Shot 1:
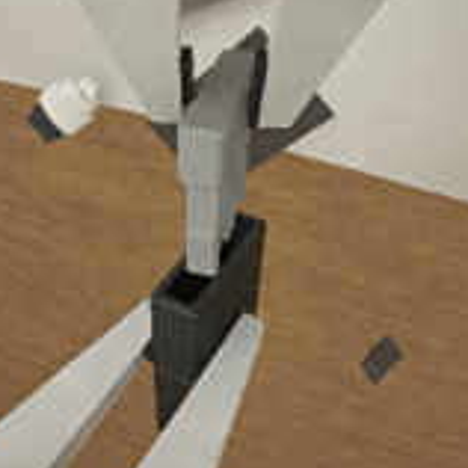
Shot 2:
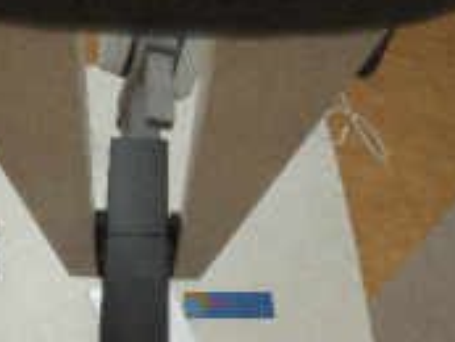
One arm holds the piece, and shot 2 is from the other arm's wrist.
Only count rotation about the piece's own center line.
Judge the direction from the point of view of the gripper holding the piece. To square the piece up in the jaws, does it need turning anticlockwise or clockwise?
anticlockwise
